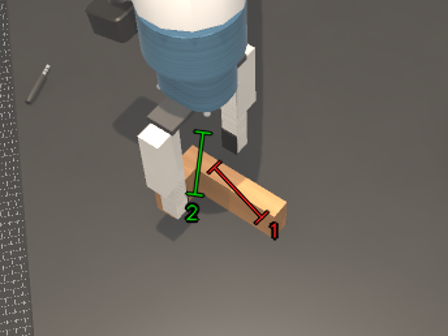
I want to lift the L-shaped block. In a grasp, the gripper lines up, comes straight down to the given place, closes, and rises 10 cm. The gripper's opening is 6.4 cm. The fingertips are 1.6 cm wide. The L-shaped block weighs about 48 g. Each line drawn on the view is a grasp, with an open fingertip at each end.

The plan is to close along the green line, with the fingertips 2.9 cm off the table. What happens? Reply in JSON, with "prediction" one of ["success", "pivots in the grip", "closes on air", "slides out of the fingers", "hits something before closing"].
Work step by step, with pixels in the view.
Open fingertips: [194, 194] and [203, 132]
Way in: clear.
The fingers overlap it by 0.6 cm from their tips.
Width at the pads: 3.1 cm
Once gripped, the pads press on it about 15° from head-on.
Weight: about 48 g
Center of mass: [218, 190], 2.5 cm horizontally from the middle of where it's gripped
The pads can hold that.
Answer: {"prediction": "success"}
